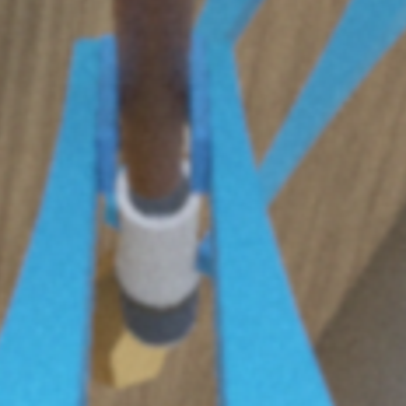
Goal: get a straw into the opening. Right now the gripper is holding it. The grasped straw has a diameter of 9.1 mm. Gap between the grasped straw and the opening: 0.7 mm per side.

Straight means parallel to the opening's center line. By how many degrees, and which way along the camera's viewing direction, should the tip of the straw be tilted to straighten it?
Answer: 3° toward the camera
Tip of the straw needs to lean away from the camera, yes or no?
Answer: No
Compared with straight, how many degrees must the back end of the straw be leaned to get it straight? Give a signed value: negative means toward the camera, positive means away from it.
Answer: +3°
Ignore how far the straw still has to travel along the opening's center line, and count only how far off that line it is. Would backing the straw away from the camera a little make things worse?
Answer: No
